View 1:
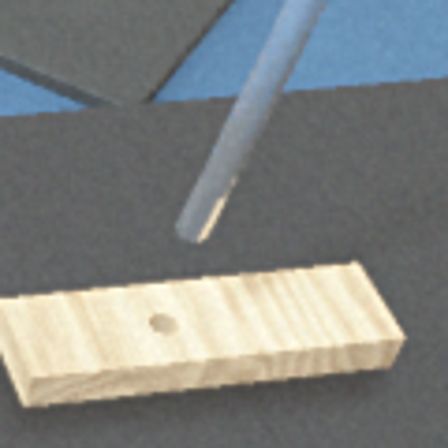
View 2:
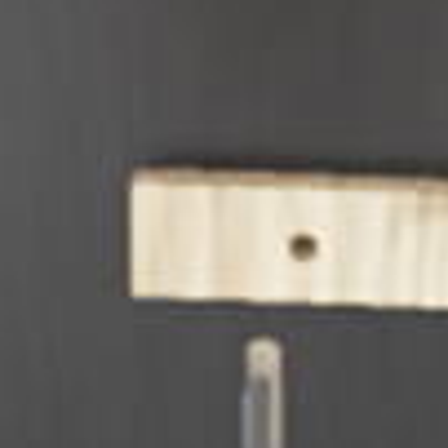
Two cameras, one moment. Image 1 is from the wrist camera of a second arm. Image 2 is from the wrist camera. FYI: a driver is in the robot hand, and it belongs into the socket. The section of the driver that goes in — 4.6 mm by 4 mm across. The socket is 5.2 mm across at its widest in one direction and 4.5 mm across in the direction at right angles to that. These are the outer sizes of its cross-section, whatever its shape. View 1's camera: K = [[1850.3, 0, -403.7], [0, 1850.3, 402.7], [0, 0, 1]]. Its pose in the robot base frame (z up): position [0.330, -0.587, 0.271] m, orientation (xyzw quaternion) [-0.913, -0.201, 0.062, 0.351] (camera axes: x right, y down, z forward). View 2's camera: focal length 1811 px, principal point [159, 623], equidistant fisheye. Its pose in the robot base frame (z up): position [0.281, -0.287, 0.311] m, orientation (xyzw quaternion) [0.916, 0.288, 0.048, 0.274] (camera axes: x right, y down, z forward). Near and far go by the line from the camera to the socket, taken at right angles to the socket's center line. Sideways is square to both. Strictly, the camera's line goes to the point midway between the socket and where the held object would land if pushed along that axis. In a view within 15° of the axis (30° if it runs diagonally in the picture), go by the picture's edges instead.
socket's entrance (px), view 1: [164, 324]
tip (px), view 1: [190, 232]
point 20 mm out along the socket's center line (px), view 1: [198, 231]
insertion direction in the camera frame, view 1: [-0.03, 0.67, 0.75]
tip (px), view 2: [263, 352]
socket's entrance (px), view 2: [303, 247]
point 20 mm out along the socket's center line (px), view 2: [304, 298]
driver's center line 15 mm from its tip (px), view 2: [262, 412]
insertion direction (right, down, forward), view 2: [0.07, -0.53, 0.85]
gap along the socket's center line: 2.58 cm
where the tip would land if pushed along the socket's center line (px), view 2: [266, 283]
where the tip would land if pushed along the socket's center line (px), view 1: [146, 353]

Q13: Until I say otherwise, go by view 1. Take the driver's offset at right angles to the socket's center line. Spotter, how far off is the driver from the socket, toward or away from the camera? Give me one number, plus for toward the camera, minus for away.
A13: +7.6 mm

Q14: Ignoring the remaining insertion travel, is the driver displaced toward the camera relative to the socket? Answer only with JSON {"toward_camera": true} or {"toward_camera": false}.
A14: {"toward_camera": true}

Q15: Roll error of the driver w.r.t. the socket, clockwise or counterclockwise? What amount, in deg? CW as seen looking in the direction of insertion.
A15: Unclear from this view: probably between 17 degrees clockwise and 17 degrees counterclockwise. I'd look again from closer, or from another side.

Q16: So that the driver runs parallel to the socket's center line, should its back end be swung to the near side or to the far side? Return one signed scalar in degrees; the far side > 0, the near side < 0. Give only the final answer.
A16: 5

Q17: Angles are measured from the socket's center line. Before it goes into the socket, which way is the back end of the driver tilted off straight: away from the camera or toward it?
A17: The back end is tilted 5° toward the camera.

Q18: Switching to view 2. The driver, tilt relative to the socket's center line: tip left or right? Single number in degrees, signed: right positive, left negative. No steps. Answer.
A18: -1
